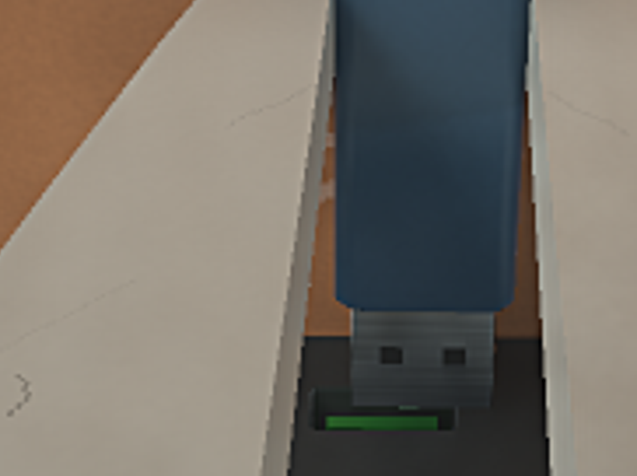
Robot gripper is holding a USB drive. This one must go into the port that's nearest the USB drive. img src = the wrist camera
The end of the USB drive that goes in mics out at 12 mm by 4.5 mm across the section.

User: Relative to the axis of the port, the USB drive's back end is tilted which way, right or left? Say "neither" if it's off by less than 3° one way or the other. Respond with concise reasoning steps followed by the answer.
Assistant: Tip at (421, 391)
30 mm back along its center line: (430, 94)
If it were straight, that would be at (425, 106)
The difference has a component of 5.1 px right
At about 12.75 px/mm, that's 5.1 / 12.75 = 0.4 mm
Its back end leans asin(0.4 / 30) = 1° that way, so its tip points left
Answer: neither

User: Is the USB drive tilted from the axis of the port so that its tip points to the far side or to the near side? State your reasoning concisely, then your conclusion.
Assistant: If it were straight, the USB drive would be seen about 46° from end-on
It's seen about 50° from end-on
Its back end leans 50 - 46 = 4° to the far side, so its tip points to the near side
Answer: Near side

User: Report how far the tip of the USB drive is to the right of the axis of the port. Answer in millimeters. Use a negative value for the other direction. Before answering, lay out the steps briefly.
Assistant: Tip at (421, 391), port at (382, 408)
Gap along the axis ≈ 1.8 mm
Pushed straight in, it lands at (421, 407)
Its miss has a component of 38.9 px right
Scale that way ≈ 11.53 px/mm
Offset = 38.9 / 11.53 = 3.4 mm
Answer: 3.4
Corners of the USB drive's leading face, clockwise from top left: (353, 373), (490, 375), (491, 410), (350, 408)
